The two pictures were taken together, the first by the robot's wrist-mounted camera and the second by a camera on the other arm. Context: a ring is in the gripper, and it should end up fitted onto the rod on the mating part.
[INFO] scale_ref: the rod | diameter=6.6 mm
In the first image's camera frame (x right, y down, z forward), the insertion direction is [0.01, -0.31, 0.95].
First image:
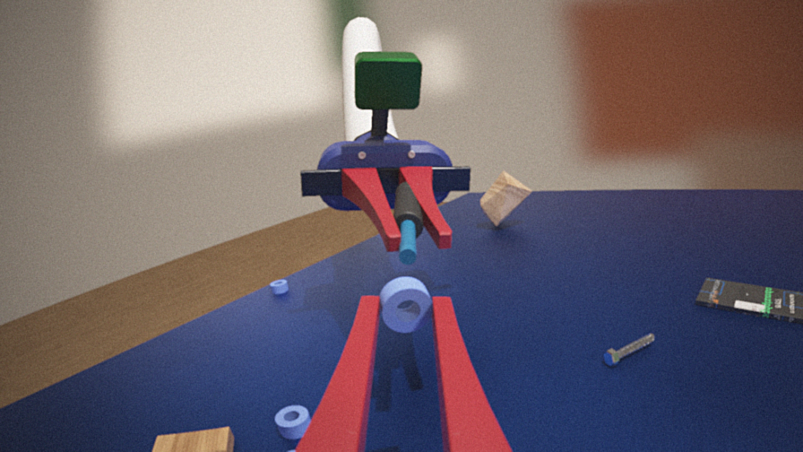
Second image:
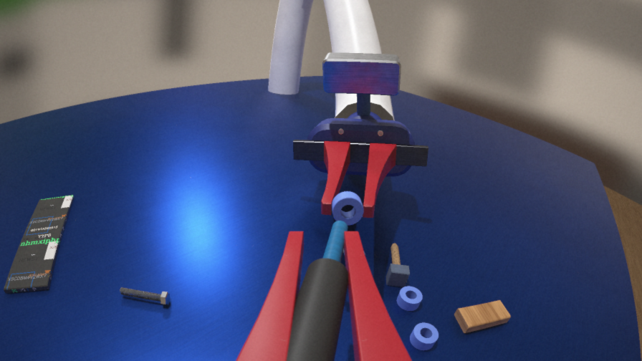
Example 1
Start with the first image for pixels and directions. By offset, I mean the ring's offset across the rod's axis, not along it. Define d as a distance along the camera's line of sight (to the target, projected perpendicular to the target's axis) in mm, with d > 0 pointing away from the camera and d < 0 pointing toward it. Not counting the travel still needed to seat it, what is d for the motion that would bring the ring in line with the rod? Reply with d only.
-4.0
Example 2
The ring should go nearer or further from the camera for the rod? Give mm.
Nearer, 4.0 mm.
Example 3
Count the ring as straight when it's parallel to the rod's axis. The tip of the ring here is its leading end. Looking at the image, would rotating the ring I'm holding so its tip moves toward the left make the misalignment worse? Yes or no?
Yes
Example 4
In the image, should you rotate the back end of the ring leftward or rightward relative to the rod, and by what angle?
Leftward, 11°
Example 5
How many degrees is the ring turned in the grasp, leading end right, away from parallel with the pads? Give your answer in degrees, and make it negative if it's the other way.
-11
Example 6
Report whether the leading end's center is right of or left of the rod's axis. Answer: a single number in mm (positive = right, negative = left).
-1.3
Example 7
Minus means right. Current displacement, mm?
1.3 mm
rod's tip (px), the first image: (407, 257)
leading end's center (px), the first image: (403, 298)
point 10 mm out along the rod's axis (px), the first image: (407, 268)
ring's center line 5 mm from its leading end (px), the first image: (406, 306)
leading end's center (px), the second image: (348, 211)
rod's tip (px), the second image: (340, 227)
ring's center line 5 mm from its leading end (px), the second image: (347, 207)
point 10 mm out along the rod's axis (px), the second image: (342, 217)
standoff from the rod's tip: 24.3 mm
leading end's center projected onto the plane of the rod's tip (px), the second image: (342, 235)
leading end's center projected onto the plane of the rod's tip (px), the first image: (404, 266)
